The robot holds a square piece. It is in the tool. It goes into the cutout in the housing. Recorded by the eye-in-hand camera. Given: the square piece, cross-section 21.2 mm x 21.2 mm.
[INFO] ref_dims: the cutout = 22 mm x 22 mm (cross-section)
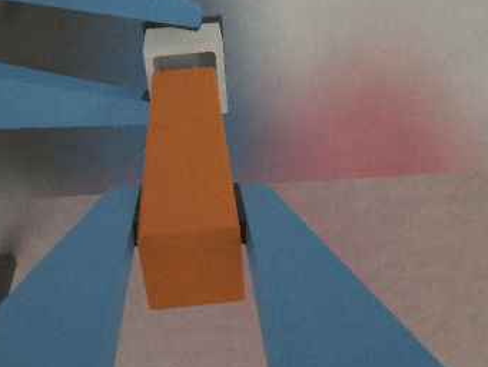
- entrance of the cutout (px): (186, 82)
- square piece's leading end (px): (186, 97)
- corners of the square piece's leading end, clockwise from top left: (152, 72), (214, 66), (218, 120), (159, 126)
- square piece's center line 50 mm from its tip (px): (189, 183)
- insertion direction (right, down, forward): [-0.06, -0.45, 0.89]
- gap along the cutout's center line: 6 mm
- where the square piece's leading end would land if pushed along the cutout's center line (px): (186, 89)
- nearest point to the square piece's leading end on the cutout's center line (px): (187, 89)
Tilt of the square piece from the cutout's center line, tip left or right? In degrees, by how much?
0 degrees
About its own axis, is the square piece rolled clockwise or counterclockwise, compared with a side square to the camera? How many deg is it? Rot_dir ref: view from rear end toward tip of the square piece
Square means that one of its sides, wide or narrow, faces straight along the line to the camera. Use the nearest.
counterclockwise, 4 degrees
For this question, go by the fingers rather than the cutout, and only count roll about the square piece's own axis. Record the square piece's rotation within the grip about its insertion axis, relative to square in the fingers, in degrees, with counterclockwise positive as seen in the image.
+5°
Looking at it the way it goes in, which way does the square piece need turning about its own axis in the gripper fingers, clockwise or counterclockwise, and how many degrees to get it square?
5° clockwise
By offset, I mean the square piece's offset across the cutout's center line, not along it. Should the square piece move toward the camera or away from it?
toward
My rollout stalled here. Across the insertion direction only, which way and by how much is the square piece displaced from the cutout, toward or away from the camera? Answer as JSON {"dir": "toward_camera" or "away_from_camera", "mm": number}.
{"dir": "away_from_camera", "mm": 3}
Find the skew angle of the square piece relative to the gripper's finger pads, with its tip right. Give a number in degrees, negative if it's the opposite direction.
-1
